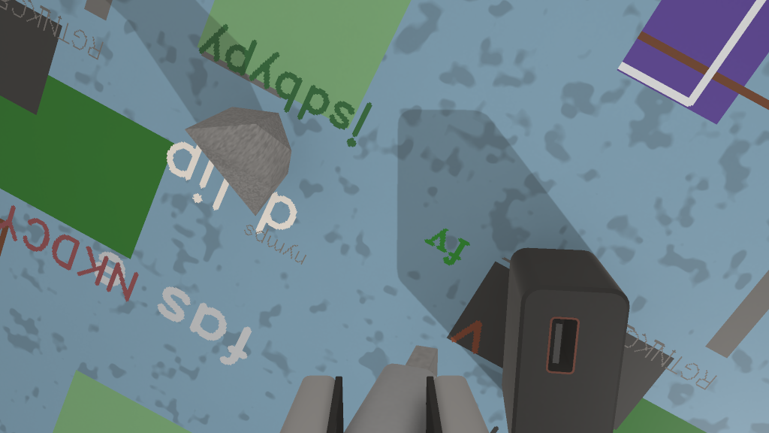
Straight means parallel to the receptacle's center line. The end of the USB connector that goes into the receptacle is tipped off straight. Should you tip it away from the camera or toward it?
toward

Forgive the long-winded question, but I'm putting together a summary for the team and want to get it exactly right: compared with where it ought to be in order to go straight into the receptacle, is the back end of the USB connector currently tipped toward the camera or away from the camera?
Toward

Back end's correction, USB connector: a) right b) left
a

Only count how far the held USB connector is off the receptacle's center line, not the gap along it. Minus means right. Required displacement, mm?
-28.4 mm
